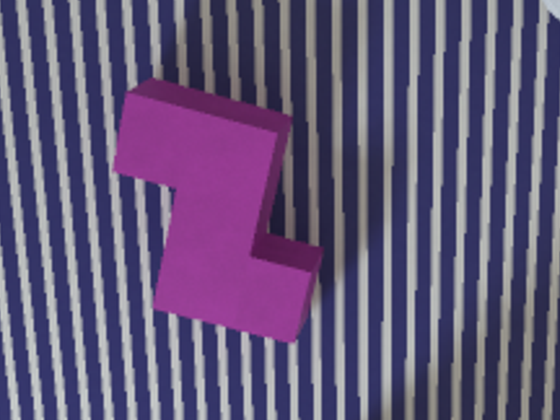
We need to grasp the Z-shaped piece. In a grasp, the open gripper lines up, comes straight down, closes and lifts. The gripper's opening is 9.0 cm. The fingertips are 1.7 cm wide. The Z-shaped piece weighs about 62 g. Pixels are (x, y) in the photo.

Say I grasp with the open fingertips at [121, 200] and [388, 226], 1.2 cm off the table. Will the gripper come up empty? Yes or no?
No
